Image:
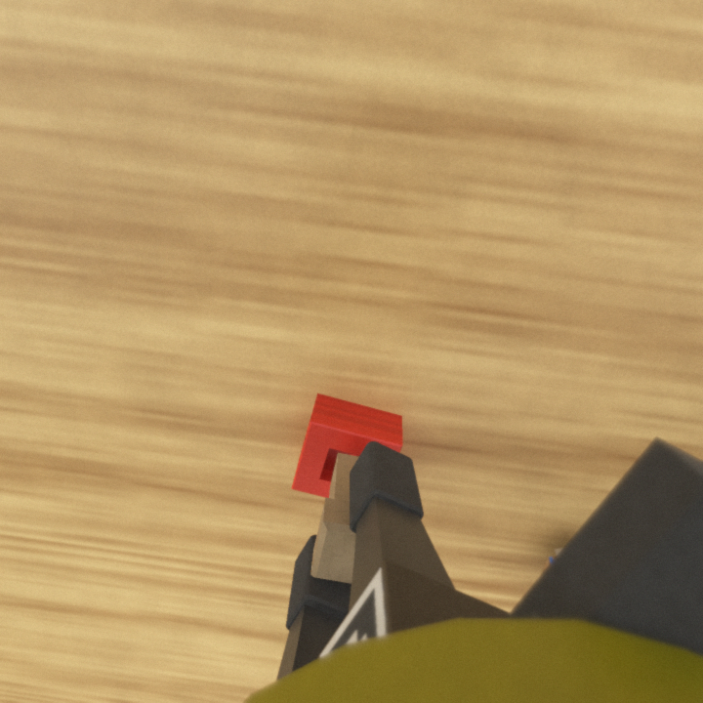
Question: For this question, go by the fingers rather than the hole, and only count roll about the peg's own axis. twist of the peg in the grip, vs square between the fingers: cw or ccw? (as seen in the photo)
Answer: ccw
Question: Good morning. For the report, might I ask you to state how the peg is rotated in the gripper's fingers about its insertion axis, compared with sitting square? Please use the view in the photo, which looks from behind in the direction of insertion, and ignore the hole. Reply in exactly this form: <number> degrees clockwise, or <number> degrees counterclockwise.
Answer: 16 degrees counterclockwise
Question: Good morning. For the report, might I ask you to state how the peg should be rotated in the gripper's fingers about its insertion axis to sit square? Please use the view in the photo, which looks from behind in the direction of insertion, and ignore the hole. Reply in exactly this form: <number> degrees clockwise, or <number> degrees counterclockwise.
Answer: 16 degrees clockwise
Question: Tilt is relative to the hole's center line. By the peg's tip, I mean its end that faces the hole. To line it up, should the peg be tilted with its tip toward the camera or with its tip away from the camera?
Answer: Tilt it 7° with its tip toward the camera.
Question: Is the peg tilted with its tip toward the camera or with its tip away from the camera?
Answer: It's tilted 7° with its tip away from the camera.
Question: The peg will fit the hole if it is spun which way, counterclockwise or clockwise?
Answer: clockwise
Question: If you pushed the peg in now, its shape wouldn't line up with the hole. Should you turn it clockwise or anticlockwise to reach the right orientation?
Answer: Turn it clockwise.
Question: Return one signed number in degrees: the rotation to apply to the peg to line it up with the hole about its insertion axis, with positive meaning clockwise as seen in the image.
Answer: 4
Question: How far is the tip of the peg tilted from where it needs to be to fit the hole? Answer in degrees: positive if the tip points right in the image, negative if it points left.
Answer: -3°
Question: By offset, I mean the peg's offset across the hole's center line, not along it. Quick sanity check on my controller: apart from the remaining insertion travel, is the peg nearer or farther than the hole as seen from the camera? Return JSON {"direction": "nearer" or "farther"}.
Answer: {"direction": "nearer"}
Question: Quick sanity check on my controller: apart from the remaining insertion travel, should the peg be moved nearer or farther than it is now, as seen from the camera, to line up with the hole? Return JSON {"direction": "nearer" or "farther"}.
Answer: {"direction": "farther"}
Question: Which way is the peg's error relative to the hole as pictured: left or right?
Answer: Right
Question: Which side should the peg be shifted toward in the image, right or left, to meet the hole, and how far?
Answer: Left, 2.5 mm
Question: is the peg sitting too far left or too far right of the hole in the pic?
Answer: too far right
